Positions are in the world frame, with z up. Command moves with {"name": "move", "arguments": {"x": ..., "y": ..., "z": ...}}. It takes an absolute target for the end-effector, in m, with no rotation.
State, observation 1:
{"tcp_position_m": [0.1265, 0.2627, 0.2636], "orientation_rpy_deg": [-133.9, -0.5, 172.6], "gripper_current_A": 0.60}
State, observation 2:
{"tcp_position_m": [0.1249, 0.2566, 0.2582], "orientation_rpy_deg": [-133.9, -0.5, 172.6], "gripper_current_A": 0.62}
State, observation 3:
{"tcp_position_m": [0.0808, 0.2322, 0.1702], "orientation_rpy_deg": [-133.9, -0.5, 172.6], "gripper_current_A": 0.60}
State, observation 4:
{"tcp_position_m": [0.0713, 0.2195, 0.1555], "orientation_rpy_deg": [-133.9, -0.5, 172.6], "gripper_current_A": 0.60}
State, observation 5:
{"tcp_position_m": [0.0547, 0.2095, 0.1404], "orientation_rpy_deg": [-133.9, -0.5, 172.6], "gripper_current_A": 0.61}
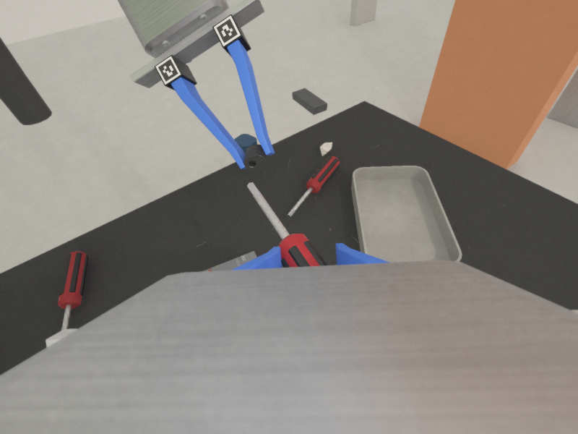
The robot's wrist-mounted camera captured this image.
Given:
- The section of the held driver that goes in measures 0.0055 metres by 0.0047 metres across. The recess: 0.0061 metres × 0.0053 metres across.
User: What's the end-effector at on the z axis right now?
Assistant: 0.1404 m
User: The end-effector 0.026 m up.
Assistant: {"name": "move", "arguments": {"x": 0.0547, "y": 0.2095, "z": 0.1664}}
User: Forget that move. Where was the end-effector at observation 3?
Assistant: [0.0808, 0.2322, 0.1702]
